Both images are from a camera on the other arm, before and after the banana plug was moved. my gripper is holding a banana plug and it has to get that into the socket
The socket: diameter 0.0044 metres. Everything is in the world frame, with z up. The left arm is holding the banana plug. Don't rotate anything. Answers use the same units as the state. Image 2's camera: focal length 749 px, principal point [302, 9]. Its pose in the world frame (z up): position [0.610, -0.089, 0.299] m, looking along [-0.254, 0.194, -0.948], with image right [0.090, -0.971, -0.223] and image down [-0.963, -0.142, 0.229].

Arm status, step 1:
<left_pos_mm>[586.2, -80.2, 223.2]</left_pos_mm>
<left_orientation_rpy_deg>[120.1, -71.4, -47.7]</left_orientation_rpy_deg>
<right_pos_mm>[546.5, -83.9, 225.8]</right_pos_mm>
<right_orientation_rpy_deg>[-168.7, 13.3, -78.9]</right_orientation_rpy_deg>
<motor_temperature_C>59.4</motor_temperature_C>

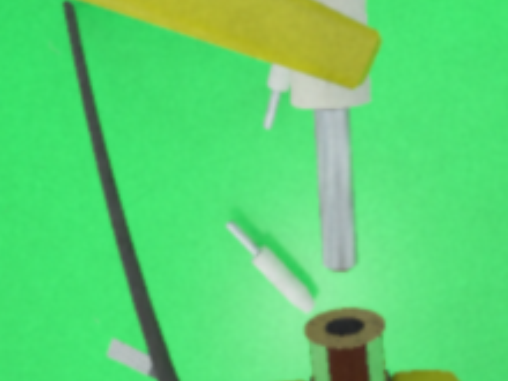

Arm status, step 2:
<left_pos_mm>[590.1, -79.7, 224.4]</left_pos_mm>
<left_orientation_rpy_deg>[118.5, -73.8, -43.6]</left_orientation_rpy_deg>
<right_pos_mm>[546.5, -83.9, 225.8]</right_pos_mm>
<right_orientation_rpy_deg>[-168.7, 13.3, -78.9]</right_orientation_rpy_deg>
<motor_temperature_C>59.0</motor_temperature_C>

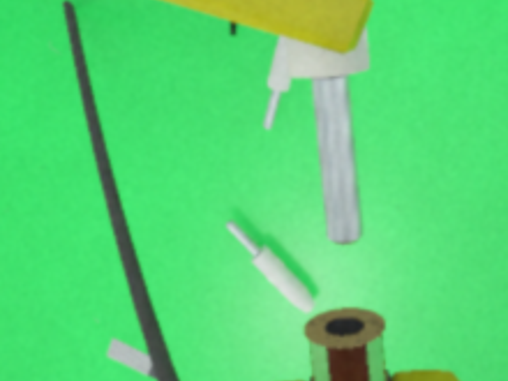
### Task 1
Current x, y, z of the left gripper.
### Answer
[590.1, -79.7, 224.4]
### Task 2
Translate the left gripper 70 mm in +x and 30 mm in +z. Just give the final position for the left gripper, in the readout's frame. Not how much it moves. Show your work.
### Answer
Now at [590.1, -79.7, 224.4]
Move by [70.0, 0.0, 30.0]
x: 590.1 + 70.0 = 660.1
y: -79.7 + 0.0 = -79.7
z: 224.4 + 30.0 = 254.4
Answer: [660.1, -79.7, 254.4]
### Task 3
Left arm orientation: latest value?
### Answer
[118.5, -73.8, -43.6]
